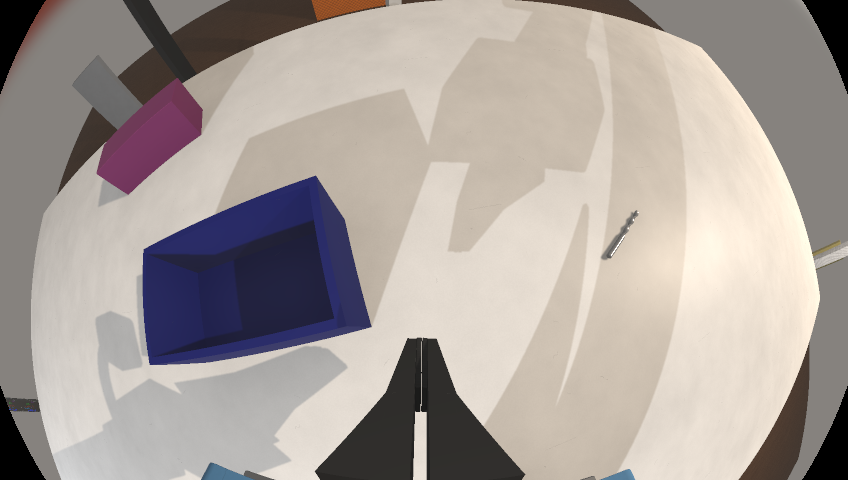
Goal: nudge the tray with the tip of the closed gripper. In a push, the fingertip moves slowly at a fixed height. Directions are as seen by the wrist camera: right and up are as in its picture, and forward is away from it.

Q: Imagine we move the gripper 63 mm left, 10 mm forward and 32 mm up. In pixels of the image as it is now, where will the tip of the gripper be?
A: (290, 272)

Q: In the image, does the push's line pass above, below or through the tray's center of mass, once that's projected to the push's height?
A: Above it

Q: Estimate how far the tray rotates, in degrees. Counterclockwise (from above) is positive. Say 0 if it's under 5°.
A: 12

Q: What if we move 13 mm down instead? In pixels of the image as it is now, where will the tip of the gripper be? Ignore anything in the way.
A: (421, 377)

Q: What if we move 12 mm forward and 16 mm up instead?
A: (421, 308)

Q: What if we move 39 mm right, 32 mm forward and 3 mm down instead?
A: (492, 331)
